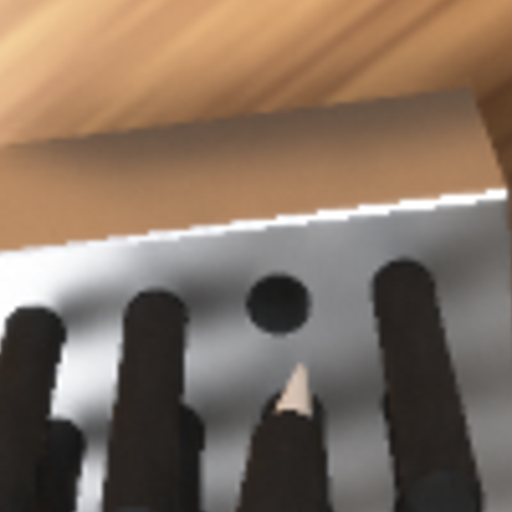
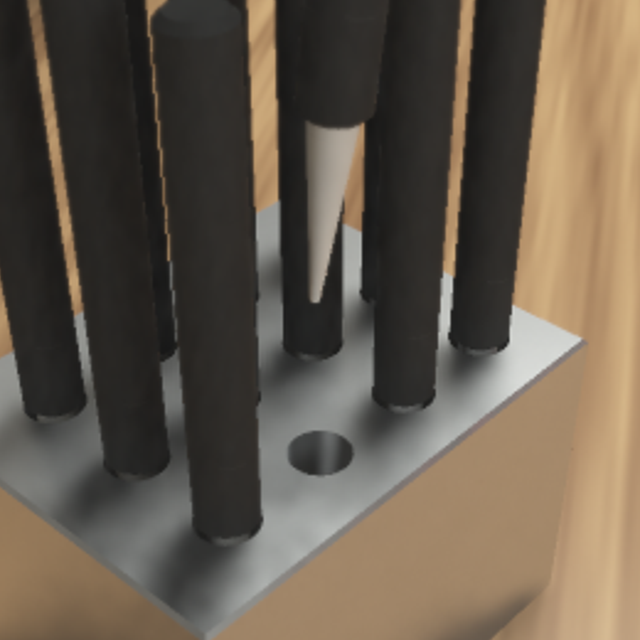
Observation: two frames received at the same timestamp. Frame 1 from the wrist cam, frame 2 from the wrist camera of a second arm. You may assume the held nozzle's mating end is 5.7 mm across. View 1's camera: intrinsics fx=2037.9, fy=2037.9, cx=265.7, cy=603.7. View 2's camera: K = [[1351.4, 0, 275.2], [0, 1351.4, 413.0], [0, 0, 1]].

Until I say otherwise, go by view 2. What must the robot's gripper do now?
Swing the held nozzle's rear end 5 deg left, pivoting on its tip. Shift the held nozzle 2.7 mm away from the camera. Then guide it straight in.
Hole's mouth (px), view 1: [278, 304]
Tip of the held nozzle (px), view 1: [300, 368]
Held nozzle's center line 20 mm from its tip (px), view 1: [290, 432]
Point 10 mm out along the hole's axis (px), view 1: [280, 333]
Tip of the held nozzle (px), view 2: [314, 299]
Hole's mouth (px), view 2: [320, 452]
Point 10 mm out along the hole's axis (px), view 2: [319, 391]
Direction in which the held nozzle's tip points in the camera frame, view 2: [-0.07, 0.78, 0.62]
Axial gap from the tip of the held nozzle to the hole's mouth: 25.6 mm
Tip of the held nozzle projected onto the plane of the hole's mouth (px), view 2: [315, 467]
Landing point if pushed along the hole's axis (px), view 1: [295, 292]

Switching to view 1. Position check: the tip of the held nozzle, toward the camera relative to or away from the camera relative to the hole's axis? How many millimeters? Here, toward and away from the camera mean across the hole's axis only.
1.5 mm toward

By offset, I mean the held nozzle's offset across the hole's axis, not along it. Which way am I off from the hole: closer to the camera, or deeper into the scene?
Closer to the camera.

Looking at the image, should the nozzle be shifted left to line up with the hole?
Yes

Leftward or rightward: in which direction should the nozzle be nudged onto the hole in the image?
Leftward
